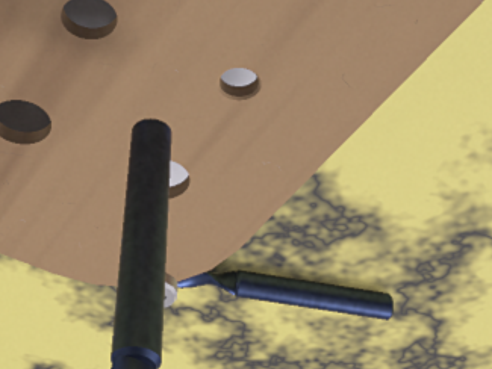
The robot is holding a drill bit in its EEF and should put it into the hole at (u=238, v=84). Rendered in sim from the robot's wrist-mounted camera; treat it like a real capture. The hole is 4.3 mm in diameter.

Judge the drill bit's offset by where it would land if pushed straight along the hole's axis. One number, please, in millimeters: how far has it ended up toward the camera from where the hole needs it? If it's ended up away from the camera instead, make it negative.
+2.0 mm
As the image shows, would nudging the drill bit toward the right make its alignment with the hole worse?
No
